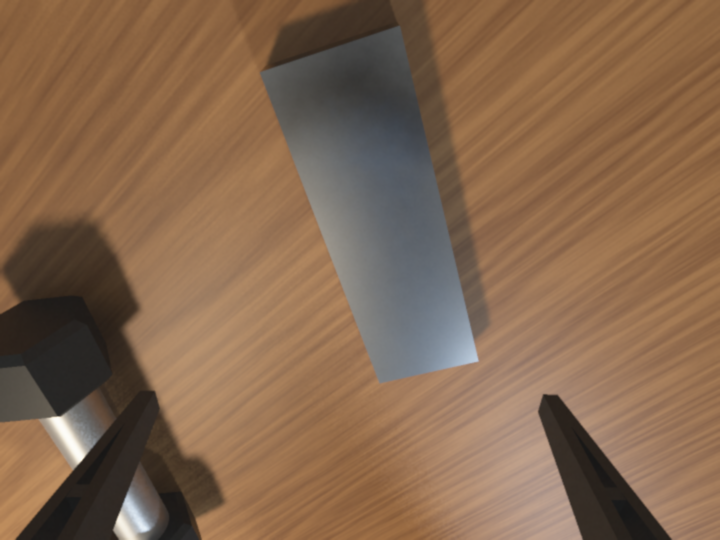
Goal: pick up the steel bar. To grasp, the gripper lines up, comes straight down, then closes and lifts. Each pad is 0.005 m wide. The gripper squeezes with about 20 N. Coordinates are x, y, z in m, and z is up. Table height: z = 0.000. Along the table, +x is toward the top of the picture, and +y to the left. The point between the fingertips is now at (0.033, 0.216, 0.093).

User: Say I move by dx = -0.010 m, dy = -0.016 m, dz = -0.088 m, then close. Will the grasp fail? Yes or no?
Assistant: No

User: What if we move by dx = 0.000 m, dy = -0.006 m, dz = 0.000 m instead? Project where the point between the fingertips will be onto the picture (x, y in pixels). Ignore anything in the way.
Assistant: (379, 401)

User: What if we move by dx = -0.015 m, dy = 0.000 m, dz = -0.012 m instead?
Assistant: (351, 408)
